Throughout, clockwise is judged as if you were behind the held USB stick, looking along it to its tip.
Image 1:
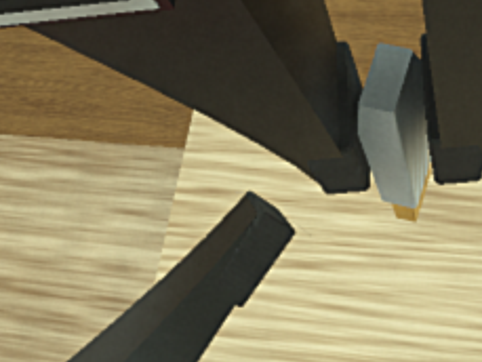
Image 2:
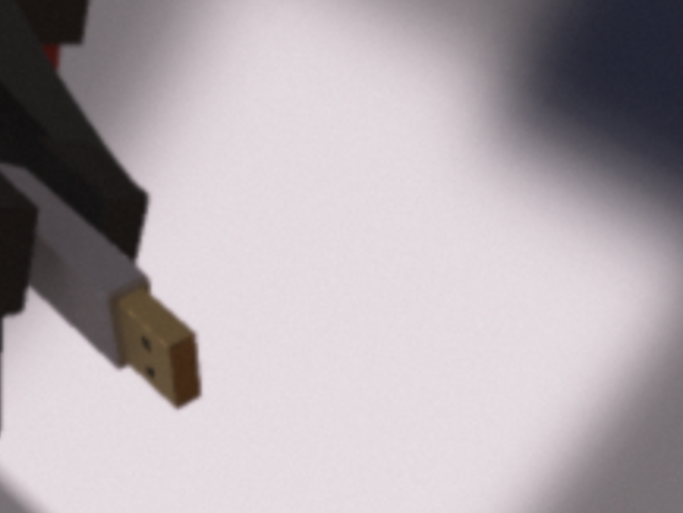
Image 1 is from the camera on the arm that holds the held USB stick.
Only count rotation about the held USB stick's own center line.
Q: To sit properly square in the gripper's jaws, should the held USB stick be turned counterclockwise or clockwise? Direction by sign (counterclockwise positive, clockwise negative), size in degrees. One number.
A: 19.0
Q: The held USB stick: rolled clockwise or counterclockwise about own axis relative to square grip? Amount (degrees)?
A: 19.0° clockwise
